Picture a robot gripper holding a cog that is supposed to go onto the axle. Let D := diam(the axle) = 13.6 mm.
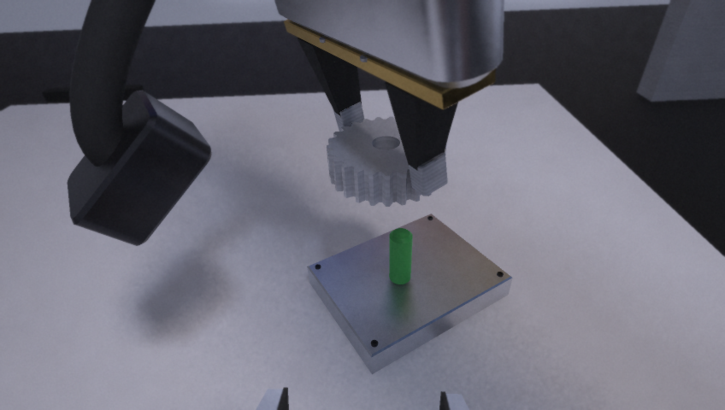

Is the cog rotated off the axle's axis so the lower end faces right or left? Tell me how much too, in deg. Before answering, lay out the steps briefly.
Lower end at [386, 171]
10 mm back along its center line: [386, 154]
If it were straight, that would be at [386, 154]
The difference has a component of 0.1 px left
At about 2.01 px/mm, that's 0.1 / 2.01 = 0.0 mm
Its tail end leans asin(0.0 / 10) = 0° that way
Answer: 0°
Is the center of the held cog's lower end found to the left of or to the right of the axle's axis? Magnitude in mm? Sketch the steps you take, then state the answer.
Lower end at [386, 171], axle at [401, 233]
Gap along the axis ≈ 42.9 mm
Pushed straight on, it lands at [386, 235]
Its miss has a component of 14.5 px left
Scale that way ≈ 1.74 px/mm
Offset = 14.5 / 1.74 = 8.3 mm
Answer: 8.3 mm left
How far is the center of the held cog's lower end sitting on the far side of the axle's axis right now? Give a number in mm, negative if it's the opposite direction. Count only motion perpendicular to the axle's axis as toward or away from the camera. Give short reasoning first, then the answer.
Lower end at [386, 171], axle at [401, 233]
Gap along the axis ≈ 42.9 mm
Pushed straight on, it lands at [386, 235]
Its miss has a component of 2.9 px to the near side
Scale that way ≈ 1.12 px/mm
Offset = 2.9 / 1.12 = 2.6 mm
Answer: -2.6
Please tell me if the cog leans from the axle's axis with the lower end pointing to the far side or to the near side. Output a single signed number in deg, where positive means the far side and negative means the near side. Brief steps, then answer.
Lower end at [386, 171]
10 mm back along its center line: [386, 154]
If it were straight, that would be at [386, 154]
The difference has a component of 0.3 px to the near side
At about 0.98 px/mm, that's 0.3 / 0.98 = 0.3 mm
Its tail end leans asin(0.3 / 10) = 2° that way, so its lower end points to the far side
Answer: 2
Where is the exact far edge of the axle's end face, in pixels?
[400, 228]
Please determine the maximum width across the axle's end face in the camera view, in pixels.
17
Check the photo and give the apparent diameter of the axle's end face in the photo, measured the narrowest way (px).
11
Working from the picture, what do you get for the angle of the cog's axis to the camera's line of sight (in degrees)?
57
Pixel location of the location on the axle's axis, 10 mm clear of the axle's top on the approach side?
[401, 219]
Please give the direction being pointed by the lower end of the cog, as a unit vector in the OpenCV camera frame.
[0.04, 0.79, 0.61]
